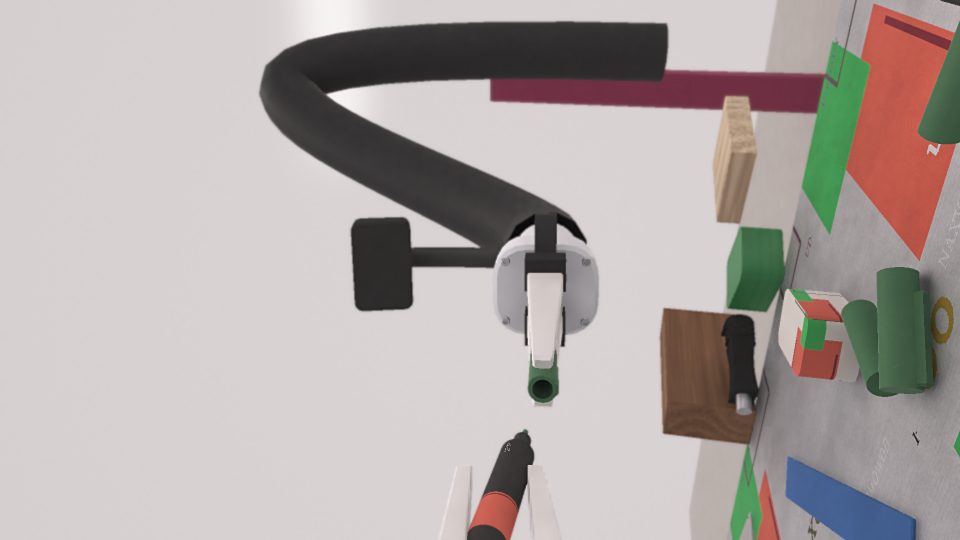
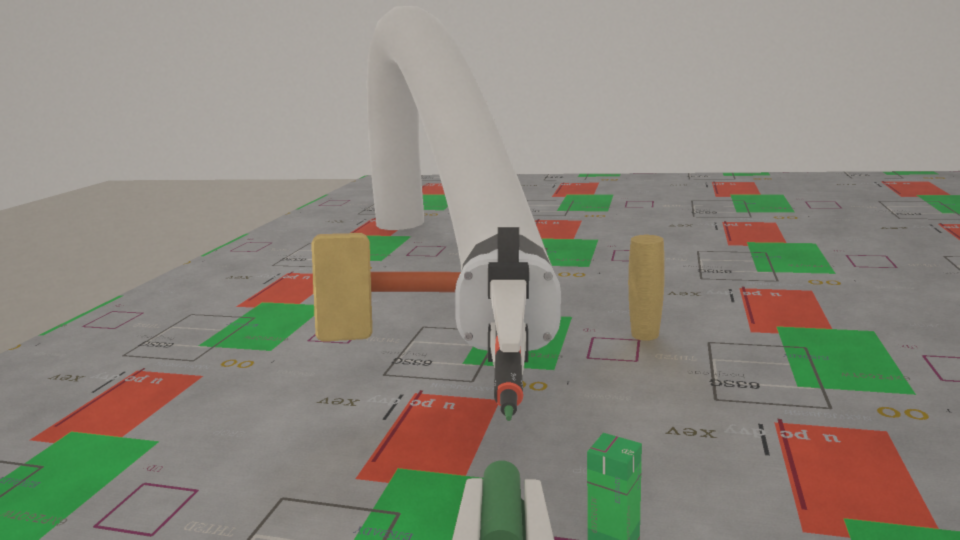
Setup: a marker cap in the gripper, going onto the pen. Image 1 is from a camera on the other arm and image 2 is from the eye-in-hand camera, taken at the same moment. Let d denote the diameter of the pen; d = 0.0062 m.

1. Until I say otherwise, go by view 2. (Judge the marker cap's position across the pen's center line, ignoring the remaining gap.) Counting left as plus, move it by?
-2.3 mm
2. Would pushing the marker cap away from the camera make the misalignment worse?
Yes
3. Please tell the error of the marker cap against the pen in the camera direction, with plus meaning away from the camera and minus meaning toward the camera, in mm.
+1.5 mm
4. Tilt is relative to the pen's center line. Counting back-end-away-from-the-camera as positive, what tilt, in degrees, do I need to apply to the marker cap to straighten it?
7 degrees
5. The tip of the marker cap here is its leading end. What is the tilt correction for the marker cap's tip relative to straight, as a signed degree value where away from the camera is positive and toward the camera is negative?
-7°
